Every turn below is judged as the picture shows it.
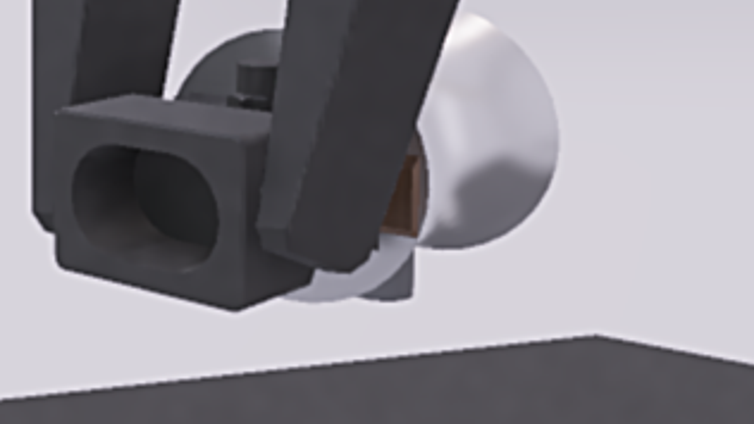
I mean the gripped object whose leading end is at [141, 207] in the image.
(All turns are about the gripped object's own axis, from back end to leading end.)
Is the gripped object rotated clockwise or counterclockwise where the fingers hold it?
Clockwise
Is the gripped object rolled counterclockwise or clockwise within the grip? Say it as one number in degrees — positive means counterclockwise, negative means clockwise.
-7
